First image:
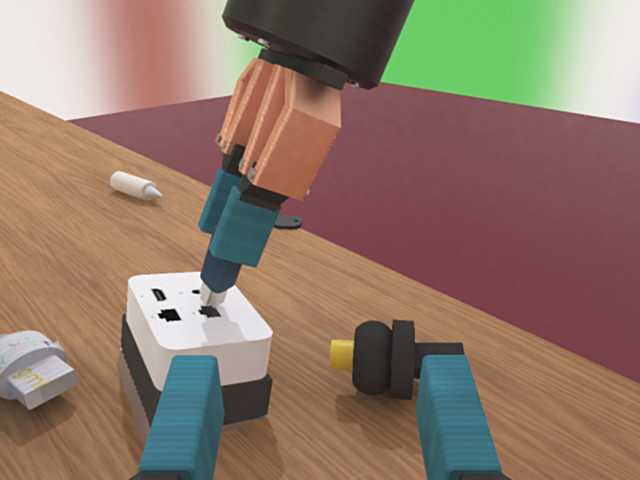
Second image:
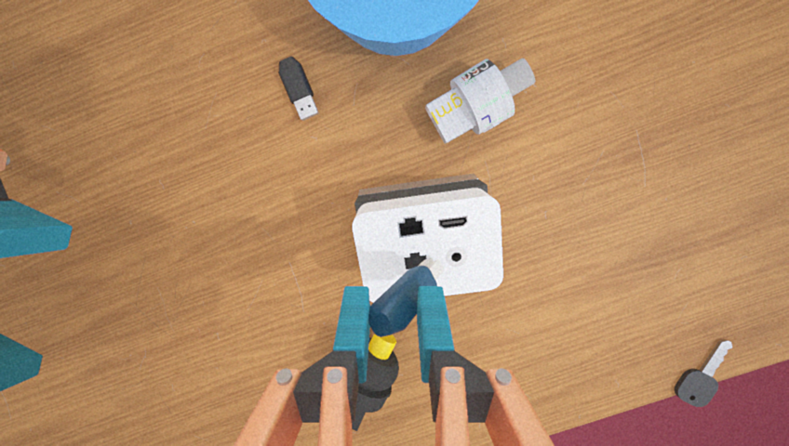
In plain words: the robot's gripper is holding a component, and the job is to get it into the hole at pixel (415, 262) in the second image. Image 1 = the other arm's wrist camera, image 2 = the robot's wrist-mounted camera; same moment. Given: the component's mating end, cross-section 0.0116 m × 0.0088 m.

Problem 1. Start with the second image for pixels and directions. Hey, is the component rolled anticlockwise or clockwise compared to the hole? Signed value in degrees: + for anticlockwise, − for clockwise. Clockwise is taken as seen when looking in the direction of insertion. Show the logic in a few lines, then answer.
Across its tip, its midline runs from (429, 260) to (436, 274)
Matched to the hole, that would run from (432, 260) to (433, 275)
So it's rolled about 23° anticlockwise
Answer: +23
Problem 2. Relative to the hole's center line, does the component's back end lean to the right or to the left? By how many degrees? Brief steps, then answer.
Tip at (432, 267)
50 mm back along its center line: (386, 317)
If it were straight, that would be at (447, 324)
The difference has a component of 59.3 px to the left
At about 2.53 px/mm, that's 59.3 / 2.53 = 23.4 mm
Its back end leans asin(23.4 / 50) = 28° that way, so its tip points to the right
Answer: left, 28°
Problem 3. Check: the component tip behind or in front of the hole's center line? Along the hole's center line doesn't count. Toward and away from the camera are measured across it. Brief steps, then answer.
The second image: tip at (432, 267), hole at (415, 262)
The first image: tip at (211, 297), hole at (210, 311)
Let g be the gap along the axis, d the offset away from the second image's camera, and s the offset to the right in the second image
s ≈ 8.4 mm
In the second image it looks 4.1 mm out along the axis: 0.42 g + 0.91 d - 0.05 s = 4.1
In the first image it looks 7.0 mm out along the axis: 0.89 g + 0.2 d + 0.42 s = 7.0
Solving: g = 3.1 mm, d = 3.5 mm
Answer: behind
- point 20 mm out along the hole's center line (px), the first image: (214, 274)
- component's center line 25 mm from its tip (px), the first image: (221, 266)
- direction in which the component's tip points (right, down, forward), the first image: [-0.33, 0.65, 0.69]
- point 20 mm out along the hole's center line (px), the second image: (418, 279)
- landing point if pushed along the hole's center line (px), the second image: (432, 265)
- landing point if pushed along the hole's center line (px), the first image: (210, 303)
